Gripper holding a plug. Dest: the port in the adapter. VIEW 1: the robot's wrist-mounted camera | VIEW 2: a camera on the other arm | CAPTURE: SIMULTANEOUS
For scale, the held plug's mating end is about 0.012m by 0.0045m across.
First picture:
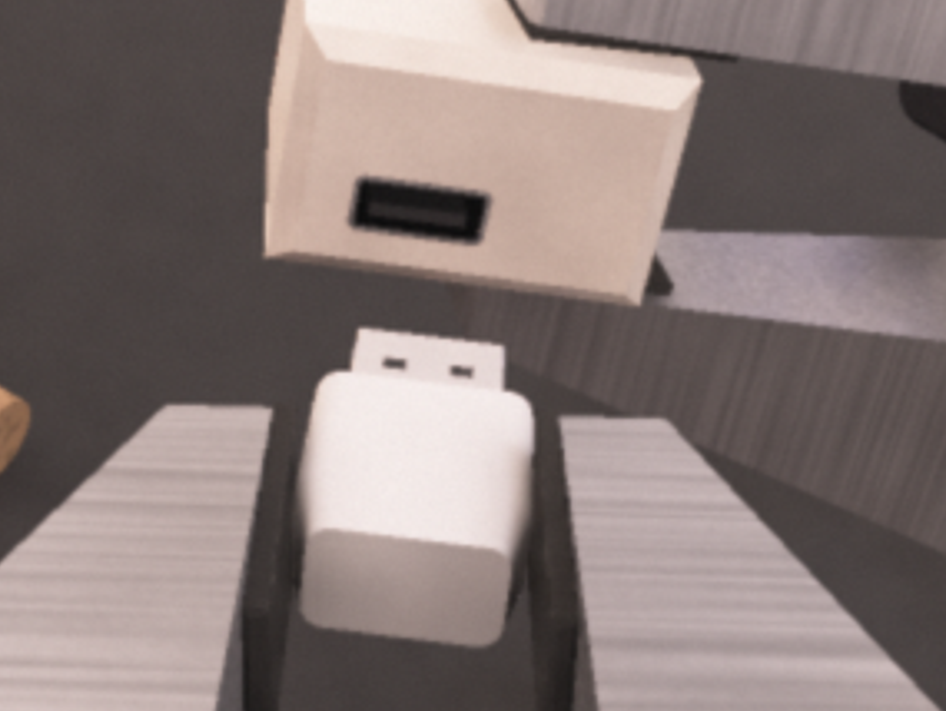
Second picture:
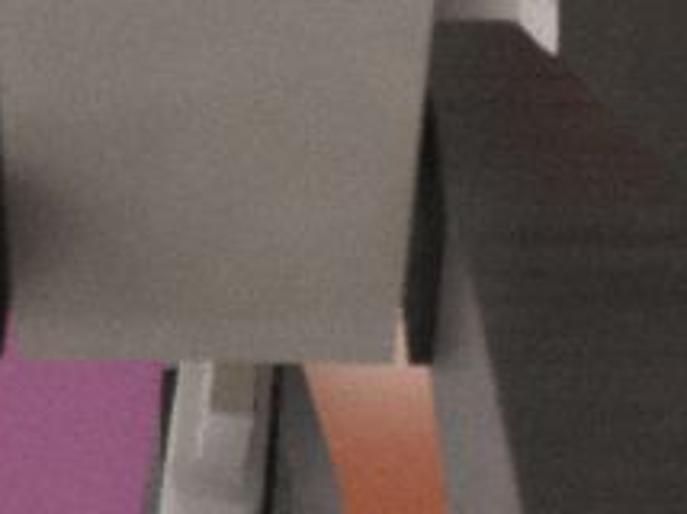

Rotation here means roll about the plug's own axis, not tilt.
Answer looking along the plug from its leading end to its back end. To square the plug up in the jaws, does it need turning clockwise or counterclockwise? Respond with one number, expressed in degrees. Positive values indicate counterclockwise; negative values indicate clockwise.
-5
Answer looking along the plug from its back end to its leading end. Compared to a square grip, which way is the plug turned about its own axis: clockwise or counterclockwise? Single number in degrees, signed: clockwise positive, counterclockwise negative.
5
